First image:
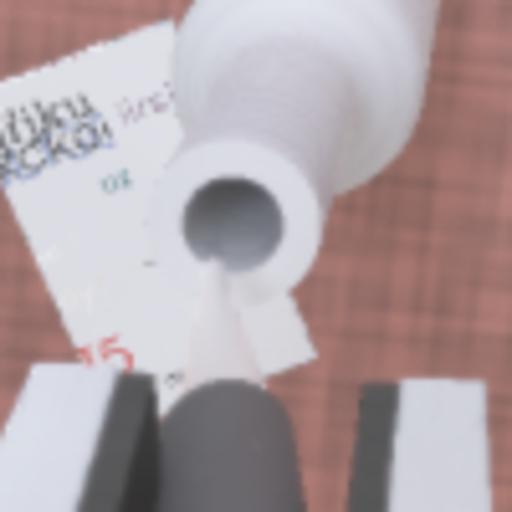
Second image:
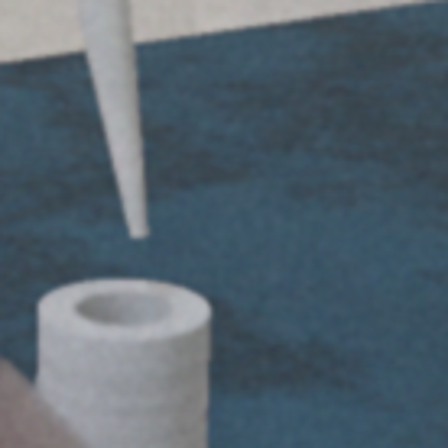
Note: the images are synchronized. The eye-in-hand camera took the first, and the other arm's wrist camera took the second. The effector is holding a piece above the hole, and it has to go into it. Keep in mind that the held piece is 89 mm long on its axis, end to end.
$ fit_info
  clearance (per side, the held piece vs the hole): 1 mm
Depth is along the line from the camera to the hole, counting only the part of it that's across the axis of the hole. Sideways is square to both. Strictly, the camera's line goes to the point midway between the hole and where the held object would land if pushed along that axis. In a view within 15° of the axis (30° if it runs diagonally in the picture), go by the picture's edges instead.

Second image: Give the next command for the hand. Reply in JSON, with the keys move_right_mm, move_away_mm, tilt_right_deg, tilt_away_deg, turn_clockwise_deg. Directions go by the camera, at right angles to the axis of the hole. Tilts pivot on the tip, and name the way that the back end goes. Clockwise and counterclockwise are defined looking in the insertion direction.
{"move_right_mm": -1.4, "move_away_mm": -0.3, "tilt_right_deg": 10, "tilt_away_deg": -6, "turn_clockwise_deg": 0}

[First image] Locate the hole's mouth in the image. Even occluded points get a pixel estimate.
(233, 225)

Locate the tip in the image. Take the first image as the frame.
(213, 266)

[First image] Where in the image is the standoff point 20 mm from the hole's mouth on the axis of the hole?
(197, 305)

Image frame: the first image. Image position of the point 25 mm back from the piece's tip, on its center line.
(219, 362)

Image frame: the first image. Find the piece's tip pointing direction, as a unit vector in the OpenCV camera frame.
[-0.21, -0.11, 0.97]

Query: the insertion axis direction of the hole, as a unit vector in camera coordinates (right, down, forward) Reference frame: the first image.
[-0.03, -0.17, 0.99]

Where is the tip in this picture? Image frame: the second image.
(139, 235)

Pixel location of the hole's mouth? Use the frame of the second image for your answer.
(123, 308)

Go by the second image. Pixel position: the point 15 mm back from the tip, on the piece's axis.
(116, 86)

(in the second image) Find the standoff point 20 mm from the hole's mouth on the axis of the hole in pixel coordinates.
(127, 115)

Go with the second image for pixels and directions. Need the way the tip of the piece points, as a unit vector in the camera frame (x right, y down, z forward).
[0.19, 0.95, 0.23]

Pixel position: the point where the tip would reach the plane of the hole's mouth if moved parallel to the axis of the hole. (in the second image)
(138, 307)

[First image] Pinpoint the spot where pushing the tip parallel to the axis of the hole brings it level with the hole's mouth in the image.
(226, 237)

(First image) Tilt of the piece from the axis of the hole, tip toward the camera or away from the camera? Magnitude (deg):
8° away

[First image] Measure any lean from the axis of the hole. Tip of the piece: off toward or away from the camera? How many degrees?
Away, 8°
